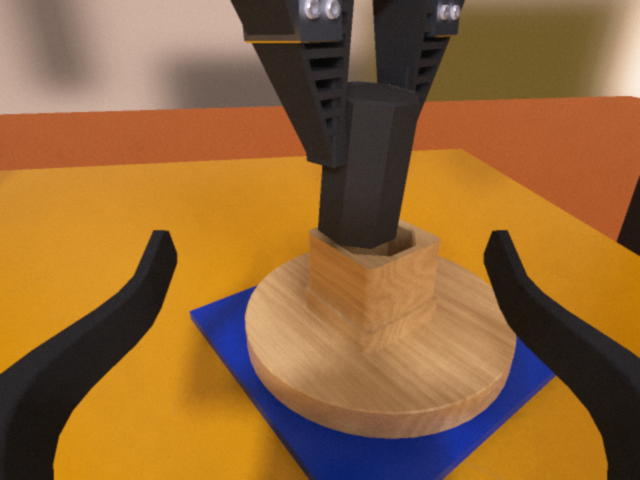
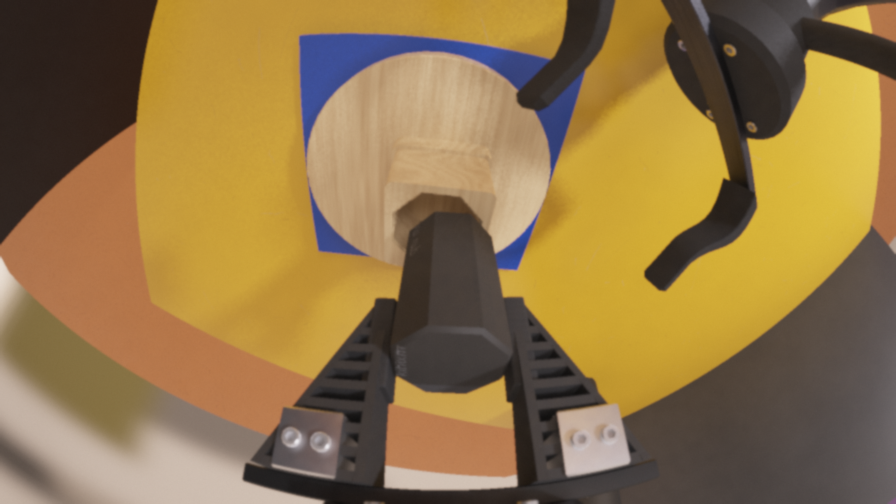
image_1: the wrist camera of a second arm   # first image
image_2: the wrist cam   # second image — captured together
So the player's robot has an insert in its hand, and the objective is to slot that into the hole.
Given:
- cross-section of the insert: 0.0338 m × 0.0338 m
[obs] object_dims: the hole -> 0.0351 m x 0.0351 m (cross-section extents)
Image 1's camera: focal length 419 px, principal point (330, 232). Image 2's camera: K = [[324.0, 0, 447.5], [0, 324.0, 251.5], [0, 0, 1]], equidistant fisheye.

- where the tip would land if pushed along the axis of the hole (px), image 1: (356, 235)

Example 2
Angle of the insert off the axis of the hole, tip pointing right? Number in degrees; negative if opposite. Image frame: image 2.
0
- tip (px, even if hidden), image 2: (449, 246)

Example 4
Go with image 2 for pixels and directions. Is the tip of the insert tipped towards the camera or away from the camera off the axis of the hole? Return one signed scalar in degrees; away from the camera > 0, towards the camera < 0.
6
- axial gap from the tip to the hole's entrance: 3.4 mm
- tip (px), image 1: (356, 228)
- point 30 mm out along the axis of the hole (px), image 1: (376, 171)
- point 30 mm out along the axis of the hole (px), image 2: (433, 284)
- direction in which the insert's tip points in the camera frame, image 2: [0.00, -0.59, 0.81]
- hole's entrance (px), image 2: (435, 231)
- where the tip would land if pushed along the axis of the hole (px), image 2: (449, 240)
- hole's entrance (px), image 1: (373, 234)
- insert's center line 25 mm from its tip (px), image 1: (363, 176)

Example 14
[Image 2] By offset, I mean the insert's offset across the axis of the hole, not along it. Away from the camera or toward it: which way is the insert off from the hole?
away

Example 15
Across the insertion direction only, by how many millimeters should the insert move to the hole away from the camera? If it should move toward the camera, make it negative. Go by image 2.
-5.0 mm
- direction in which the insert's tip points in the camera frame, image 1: [-0.08, 0.86, 0.51]

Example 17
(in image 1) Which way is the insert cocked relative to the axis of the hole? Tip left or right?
left

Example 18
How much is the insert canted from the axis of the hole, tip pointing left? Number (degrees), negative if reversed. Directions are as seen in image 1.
5
